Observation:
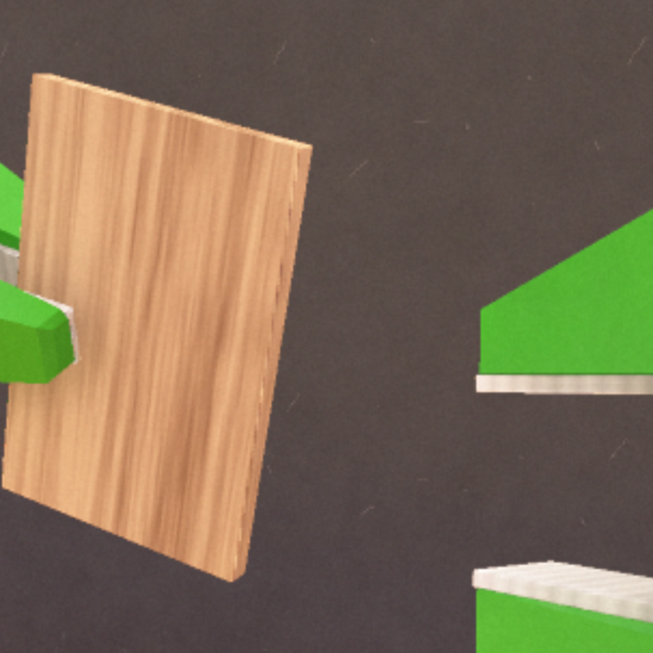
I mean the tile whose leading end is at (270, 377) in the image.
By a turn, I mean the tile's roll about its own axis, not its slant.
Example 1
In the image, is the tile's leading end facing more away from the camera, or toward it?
Toward
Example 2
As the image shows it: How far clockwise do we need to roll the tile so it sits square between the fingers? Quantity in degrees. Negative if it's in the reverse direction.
-19
